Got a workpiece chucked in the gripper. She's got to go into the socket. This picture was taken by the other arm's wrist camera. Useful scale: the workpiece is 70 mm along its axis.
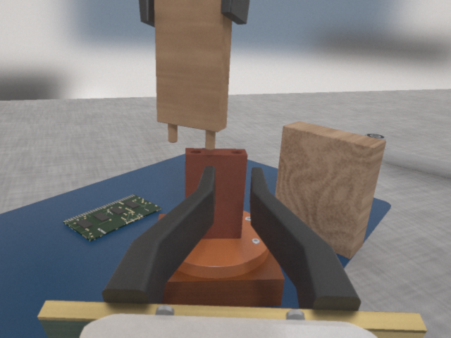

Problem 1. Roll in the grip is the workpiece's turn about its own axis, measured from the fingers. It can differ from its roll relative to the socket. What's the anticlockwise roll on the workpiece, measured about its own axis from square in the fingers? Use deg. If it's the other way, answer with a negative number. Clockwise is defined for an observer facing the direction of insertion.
-1

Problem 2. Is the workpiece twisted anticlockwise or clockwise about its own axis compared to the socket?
clockwise

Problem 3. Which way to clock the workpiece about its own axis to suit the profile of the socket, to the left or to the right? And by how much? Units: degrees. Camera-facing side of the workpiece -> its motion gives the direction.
right, 30 degrees

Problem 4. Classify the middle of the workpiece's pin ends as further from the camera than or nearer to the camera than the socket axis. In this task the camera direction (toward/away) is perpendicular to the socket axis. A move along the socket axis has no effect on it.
nearer

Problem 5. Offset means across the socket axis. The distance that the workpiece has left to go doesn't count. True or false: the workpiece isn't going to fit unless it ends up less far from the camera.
False
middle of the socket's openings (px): (216,151)
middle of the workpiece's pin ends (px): (190,145)
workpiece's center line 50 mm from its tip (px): (192,44)
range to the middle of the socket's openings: 19.0 cm
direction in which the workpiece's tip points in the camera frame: [-0.05, 0.93, 0.36]
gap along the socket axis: 4.6 mm
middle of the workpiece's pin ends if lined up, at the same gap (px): (216,143)
